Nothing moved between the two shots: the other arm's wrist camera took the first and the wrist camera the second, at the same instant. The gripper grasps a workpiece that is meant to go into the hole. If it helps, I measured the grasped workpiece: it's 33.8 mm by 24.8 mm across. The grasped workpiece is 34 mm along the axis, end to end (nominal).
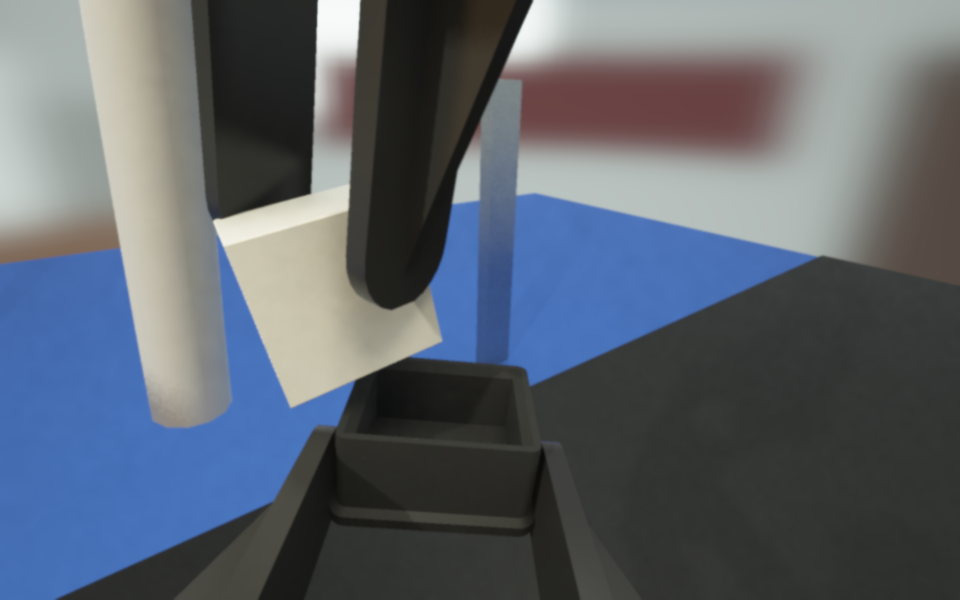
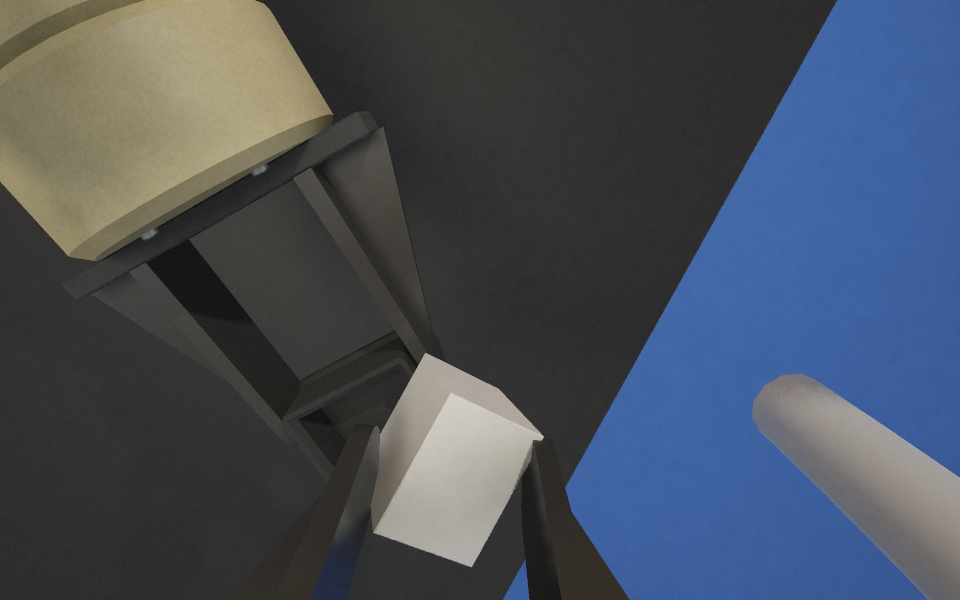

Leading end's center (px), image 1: (354, 351)
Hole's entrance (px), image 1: (443, 396)
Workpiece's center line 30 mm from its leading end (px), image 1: (314, 227)
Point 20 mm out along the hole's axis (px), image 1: (450, 320)
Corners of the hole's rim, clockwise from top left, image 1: (377, 361), (513, 372), (523, 439), (355, 427)
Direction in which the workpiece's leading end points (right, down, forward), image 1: [0.16, 0.89, 0.43]
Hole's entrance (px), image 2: (369, 431)
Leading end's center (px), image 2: (434, 422)
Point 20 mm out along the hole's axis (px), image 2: (357, 473)
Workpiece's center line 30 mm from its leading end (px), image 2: (457, 474)
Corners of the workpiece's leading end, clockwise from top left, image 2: (425, 352), (498, 388), (442, 489), (366, 458)
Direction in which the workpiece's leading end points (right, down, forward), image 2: [-0.27, -0.15, 0.95]
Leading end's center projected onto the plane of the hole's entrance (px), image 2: (435, 406)
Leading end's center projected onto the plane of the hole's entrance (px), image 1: (353, 383)

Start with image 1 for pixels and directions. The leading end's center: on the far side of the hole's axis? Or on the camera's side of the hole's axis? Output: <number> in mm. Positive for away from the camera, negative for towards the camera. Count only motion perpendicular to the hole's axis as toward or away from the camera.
4.8

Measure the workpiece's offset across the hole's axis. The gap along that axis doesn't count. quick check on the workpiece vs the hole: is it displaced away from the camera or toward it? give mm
away from the camera, 4.8 mm

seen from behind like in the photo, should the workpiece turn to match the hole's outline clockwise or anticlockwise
clockwise

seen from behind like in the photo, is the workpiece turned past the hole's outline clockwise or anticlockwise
anticlockwise

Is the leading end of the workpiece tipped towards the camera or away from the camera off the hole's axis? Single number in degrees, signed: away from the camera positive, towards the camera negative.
0

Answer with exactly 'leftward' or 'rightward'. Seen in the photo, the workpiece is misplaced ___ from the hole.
leftward

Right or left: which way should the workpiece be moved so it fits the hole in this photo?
right

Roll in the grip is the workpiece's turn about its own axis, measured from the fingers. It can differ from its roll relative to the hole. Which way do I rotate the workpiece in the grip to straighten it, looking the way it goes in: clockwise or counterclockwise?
counterclockwise

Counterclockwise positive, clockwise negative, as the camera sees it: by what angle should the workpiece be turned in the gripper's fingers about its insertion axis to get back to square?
25°

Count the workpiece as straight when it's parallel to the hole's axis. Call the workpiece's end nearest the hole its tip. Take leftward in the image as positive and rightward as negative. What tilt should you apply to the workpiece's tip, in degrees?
15°

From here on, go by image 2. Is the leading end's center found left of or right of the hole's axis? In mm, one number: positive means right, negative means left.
18.1

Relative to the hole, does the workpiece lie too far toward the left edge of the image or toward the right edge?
It lies too far toward the right edge.
